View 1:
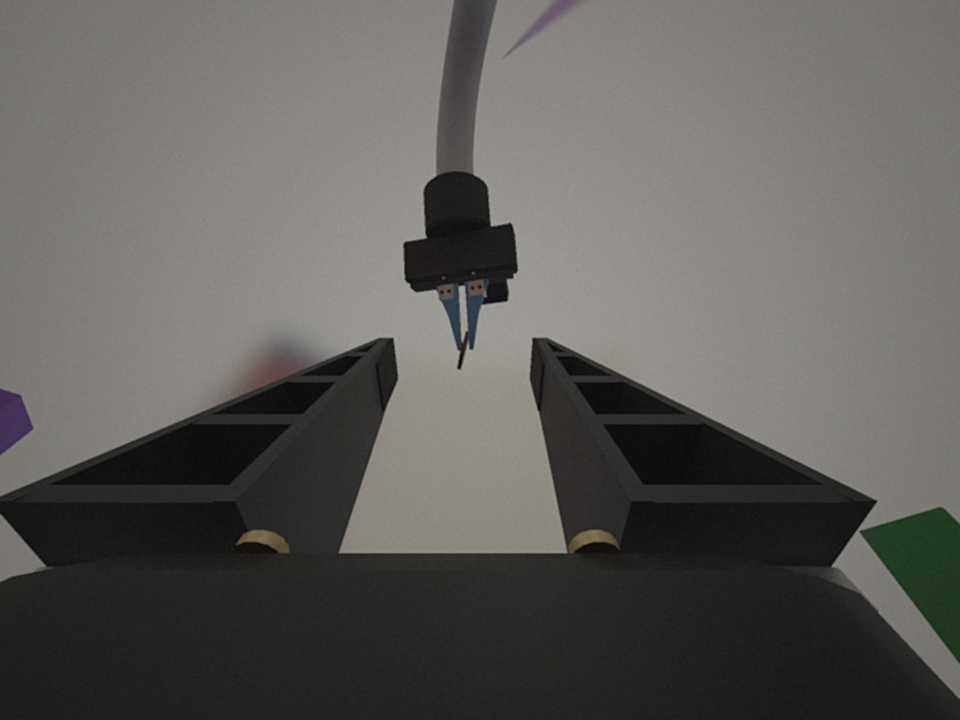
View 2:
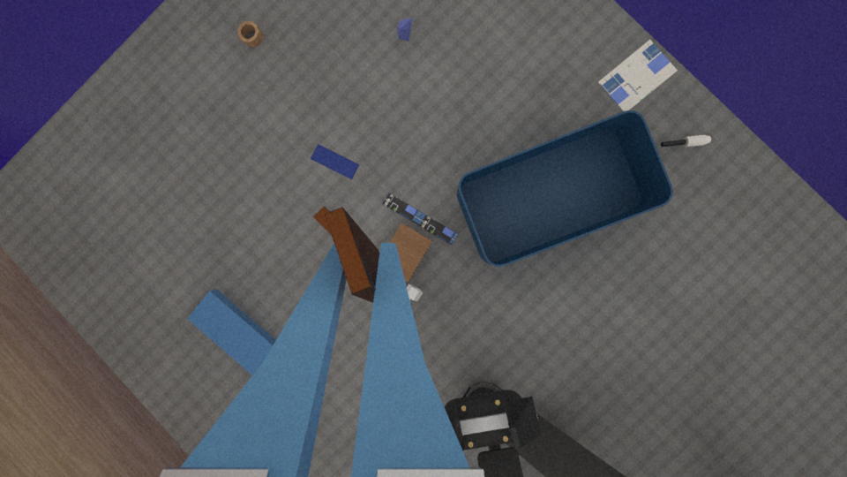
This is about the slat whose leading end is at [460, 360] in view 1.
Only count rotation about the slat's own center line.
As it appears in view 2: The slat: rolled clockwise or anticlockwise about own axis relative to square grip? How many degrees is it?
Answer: 21° anticlockwise
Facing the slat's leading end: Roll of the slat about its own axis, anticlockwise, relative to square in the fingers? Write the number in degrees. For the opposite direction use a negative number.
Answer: -21
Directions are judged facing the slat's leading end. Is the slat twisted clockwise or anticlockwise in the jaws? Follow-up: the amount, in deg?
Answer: 21° clockwise
